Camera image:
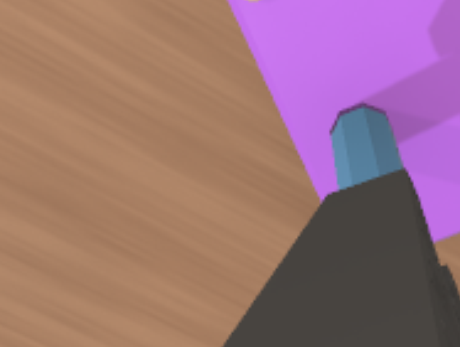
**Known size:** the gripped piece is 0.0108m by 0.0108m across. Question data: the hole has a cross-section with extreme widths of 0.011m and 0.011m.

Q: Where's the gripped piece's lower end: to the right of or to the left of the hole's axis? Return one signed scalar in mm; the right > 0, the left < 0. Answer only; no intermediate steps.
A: 0

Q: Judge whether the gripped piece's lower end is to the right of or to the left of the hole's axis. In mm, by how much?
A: 0 mm

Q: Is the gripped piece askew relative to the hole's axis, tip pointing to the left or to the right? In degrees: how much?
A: 0.0°

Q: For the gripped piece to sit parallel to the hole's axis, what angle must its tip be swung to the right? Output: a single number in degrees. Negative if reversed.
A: 0.0

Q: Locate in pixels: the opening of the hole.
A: [361, 131]

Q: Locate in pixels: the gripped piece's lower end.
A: [362, 134]

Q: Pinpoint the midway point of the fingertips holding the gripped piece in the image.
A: [395, 245]

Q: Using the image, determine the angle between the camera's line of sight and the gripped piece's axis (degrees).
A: 28.3°

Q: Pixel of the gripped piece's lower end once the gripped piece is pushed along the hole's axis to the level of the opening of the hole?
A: [361, 131]

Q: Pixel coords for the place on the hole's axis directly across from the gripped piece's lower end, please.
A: [362, 134]
